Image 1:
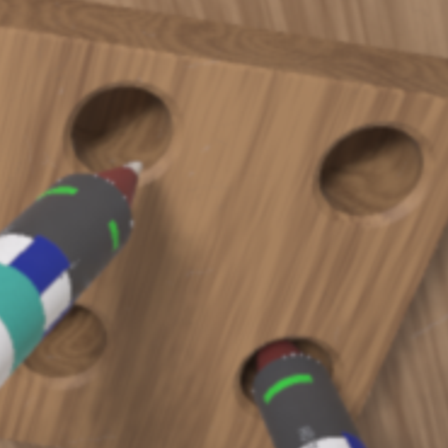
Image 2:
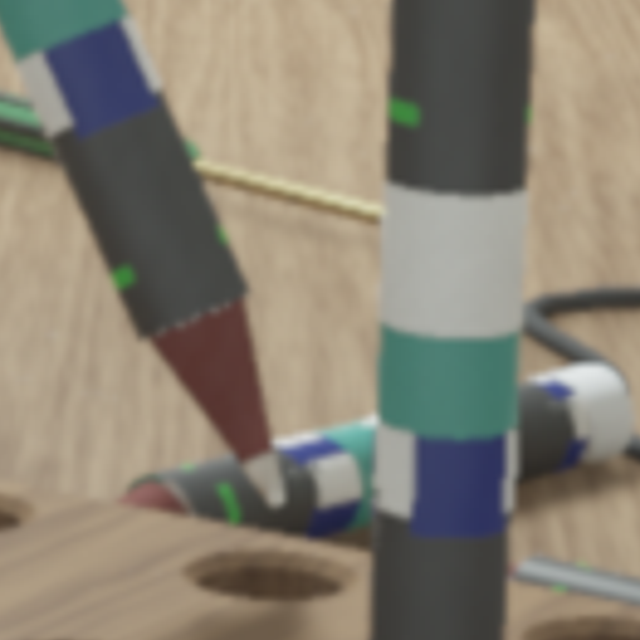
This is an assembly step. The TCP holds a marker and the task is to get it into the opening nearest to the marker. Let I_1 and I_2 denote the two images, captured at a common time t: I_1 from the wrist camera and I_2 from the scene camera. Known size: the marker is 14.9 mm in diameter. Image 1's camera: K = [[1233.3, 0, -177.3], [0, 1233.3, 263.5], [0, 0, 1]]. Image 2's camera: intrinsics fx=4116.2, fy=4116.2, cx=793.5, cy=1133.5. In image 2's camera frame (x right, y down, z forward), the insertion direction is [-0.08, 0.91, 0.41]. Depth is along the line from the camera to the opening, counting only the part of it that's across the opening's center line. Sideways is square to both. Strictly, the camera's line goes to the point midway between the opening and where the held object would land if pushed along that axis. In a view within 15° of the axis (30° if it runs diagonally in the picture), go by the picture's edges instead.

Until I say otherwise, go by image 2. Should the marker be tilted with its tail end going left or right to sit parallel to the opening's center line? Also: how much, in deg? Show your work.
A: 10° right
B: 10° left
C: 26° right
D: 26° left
Leading end at (278, 504)
50 mm back along its center line: (104, 112)
If it were straight, that would be at (288, 86)
The difference has a component of 185.8 px left
At about 8.61 px/mm, that's 185.8 / 8.61 = 21.6 mm
Its tail end leans asin(21.6 / 50) = 26° that way, so its leading end points right
So: C
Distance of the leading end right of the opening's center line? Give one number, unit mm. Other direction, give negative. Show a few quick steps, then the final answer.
Leading end at (278, 504), opening at (270, 575)
Gap along the axis ≈ 9.4 mm
Pushed straight in, it lands at (276, 579)
Its miss has a component of 6.0 px right
Scale that way ≈ 8.23 px/mm
Offset = 6.0 / 8.23 = 0.7 mm
So: 0.7
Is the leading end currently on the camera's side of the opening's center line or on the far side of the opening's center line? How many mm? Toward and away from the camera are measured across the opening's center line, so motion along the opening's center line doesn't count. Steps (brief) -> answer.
Image 2: leading end at (278, 504), opening at (270, 575)
Image 1: leading end at (137, 166), opening at (123, 136)
Let g be the gap along the axis, d the offset away from image 2's camera, and s the offset to the right in image 2
s ≈ 0.7 mm
In image 2 it looks 8.6 mm out along the axis: 0.96 g + 0.29 d = 8.6
In image 1 it looks 5.6 mm out along the axis: 0.44 g - 0.89 d + 0.06 s = 5.6
Solving: g = 9.4 mm, d = -1.6 mm
So: camera's side, 1.6 mm
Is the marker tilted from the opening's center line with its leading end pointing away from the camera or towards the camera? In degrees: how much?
towards, 13°
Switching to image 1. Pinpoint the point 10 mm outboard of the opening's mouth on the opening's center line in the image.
(131, 160)
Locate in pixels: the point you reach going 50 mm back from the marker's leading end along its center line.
(20, 283)
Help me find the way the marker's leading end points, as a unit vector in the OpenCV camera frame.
[0.53, -0.40, 0.75]
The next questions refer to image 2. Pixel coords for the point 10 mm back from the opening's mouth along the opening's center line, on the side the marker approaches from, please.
(272, 495)
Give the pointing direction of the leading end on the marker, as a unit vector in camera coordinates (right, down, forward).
[0.38, 0.89, 0.23]
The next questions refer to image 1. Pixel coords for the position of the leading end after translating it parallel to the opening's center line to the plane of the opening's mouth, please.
(129, 143)
